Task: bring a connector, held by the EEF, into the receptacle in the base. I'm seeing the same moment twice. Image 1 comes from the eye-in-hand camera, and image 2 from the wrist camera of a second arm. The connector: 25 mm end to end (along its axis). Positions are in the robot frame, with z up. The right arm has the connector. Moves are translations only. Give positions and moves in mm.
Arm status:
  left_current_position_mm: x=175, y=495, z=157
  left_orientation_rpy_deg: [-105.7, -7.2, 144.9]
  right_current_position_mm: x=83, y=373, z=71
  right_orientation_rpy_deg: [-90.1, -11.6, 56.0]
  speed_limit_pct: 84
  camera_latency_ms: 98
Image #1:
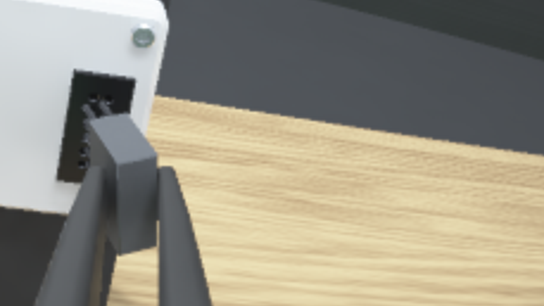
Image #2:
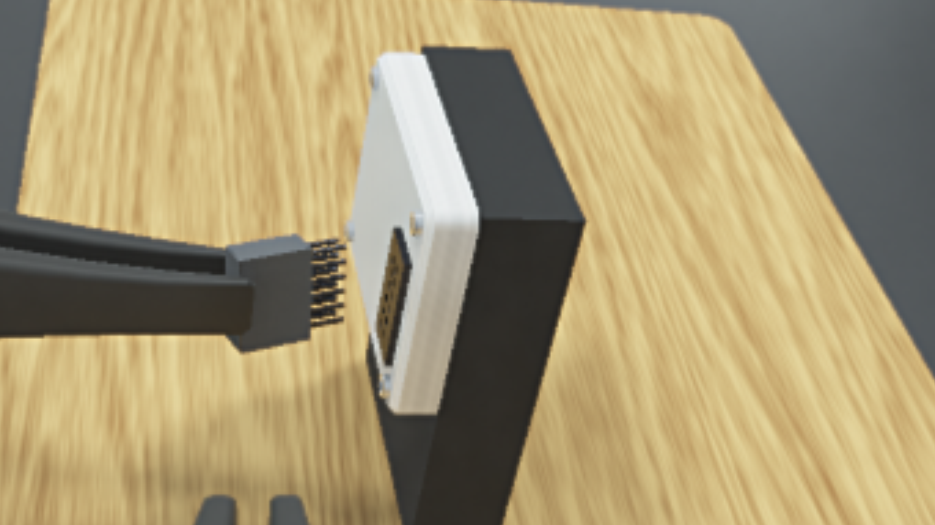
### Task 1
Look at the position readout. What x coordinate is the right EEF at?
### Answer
83 mm
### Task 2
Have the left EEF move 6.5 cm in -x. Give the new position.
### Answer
x=110, y=495, z=157
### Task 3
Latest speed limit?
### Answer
84%
